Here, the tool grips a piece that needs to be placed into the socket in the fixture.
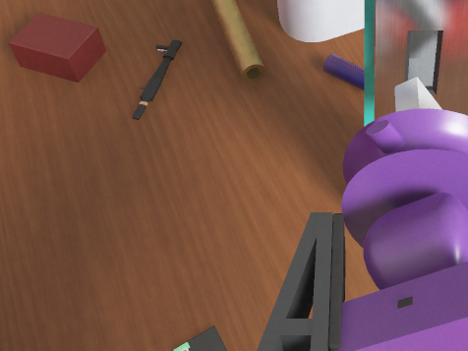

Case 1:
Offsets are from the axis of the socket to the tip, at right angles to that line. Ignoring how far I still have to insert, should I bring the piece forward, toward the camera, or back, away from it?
I should bring it back.
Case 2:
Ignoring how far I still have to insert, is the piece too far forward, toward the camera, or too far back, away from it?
It's too far forward.
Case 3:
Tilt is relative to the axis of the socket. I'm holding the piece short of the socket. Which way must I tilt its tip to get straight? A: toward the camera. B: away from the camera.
A
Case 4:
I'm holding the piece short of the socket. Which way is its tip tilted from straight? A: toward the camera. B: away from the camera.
B
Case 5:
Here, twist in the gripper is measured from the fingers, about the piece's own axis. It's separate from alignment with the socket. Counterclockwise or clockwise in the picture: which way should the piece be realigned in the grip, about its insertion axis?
clockwise
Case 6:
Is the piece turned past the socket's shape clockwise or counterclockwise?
counterclockwise
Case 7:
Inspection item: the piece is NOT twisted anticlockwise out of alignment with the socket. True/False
False
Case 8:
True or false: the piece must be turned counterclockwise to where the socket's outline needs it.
False
